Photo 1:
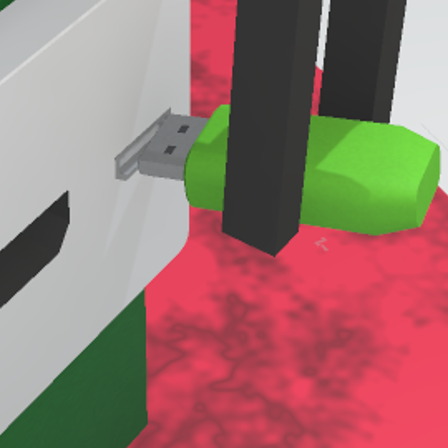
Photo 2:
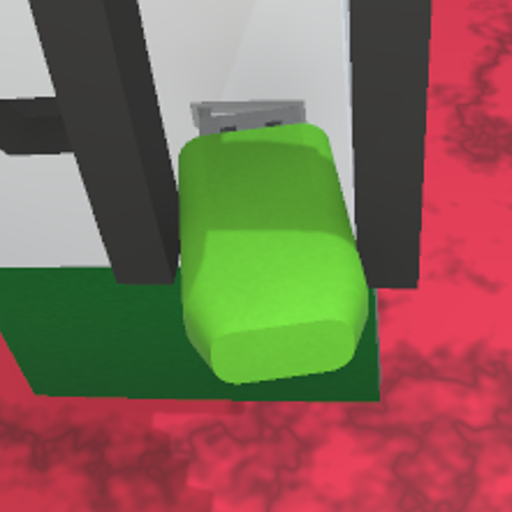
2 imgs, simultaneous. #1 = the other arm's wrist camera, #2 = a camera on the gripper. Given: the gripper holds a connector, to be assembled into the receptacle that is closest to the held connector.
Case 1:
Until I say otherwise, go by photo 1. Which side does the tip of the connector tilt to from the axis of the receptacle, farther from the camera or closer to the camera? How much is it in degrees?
3.5 deg closer

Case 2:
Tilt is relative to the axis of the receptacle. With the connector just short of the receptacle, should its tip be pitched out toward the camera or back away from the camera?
Back away from the camera

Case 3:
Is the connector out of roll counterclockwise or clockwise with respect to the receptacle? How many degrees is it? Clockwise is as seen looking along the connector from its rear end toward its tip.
1.3 deg clockwise

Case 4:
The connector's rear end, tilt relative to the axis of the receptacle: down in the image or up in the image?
up

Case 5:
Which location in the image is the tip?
(154, 147)

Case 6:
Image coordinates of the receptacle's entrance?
(143, 147)

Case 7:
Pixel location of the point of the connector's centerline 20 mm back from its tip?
(269, 163)

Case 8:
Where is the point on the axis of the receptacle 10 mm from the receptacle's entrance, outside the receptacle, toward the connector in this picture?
(194, 169)

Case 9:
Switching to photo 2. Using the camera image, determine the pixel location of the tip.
(250, 124)

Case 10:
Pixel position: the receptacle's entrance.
(249, 119)

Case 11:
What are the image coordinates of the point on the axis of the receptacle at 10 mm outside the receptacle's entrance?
(239, 167)

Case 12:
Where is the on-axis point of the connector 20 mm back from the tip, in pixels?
(261, 208)

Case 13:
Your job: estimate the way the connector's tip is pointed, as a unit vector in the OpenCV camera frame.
[-0.22, -0.67, 0.71]

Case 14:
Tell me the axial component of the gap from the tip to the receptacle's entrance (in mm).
1.8

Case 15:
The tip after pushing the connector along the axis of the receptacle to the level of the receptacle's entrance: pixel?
(251, 116)

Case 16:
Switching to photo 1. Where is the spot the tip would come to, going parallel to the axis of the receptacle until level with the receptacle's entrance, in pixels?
(145, 143)

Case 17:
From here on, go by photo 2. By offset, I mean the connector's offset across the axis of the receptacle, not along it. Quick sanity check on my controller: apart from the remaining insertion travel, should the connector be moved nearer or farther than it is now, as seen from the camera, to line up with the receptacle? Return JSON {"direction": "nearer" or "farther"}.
{"direction": "farther"}

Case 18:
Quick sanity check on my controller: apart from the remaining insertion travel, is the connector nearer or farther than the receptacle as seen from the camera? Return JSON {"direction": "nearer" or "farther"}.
{"direction": "nearer"}
